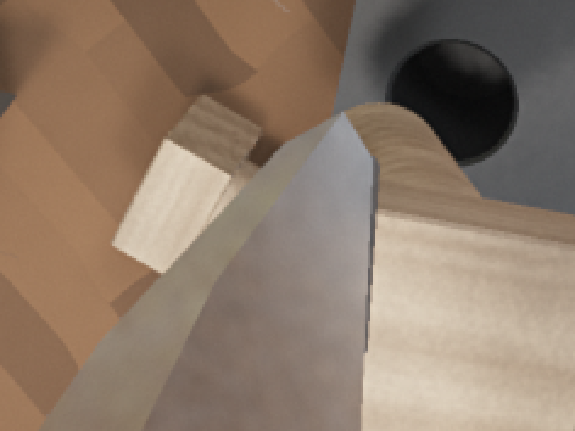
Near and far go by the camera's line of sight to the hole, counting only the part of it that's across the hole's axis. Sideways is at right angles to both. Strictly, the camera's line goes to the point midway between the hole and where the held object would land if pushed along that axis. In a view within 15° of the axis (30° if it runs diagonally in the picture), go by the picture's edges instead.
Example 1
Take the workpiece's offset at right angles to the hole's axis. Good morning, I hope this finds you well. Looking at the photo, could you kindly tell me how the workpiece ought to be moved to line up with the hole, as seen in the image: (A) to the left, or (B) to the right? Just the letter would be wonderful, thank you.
B
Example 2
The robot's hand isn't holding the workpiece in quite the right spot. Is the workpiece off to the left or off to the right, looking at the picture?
It's off to the left.
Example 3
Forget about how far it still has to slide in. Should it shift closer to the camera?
Yes
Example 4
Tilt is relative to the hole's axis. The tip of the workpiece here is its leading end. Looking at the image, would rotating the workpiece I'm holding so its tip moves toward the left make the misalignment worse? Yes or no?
Yes
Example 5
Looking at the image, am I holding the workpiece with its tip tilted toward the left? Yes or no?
Yes
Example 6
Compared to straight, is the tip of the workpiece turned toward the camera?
No
